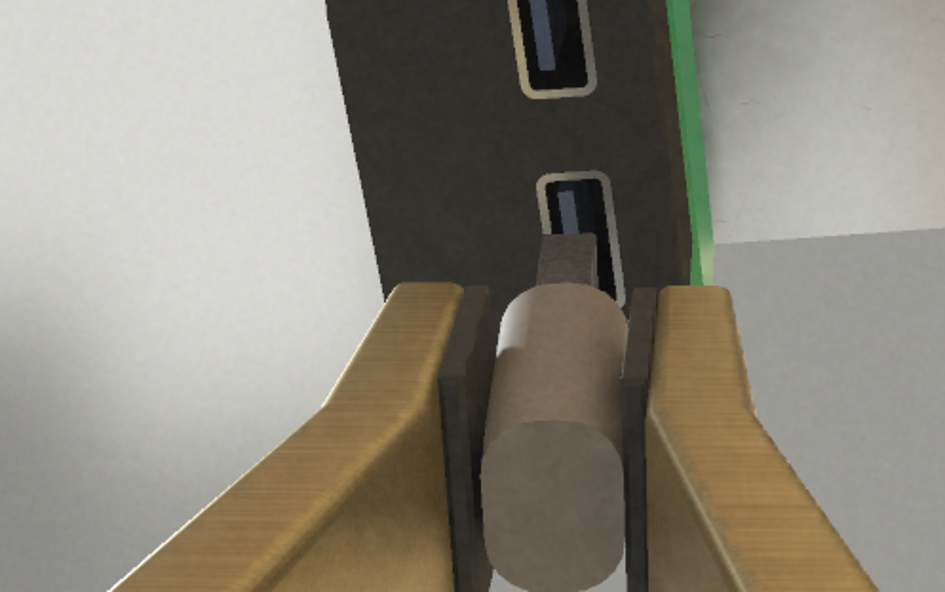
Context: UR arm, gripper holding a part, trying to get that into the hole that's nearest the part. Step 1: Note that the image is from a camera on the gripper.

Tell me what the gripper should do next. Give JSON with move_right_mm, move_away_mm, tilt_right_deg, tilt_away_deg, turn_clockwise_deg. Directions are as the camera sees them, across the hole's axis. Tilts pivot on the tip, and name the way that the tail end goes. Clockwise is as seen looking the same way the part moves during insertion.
{"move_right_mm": 0.0, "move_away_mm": -0.1, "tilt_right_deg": -2, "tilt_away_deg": 4, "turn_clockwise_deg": -5}
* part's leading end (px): (571, 297)
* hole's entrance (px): (581, 243)
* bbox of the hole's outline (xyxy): [543, 177, 618, 307]
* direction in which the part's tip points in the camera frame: [-0.06, -0.45, 0.89]
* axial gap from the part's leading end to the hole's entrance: 9.9 mm
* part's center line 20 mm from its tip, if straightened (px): (548, 423)
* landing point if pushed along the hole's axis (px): (581, 244)
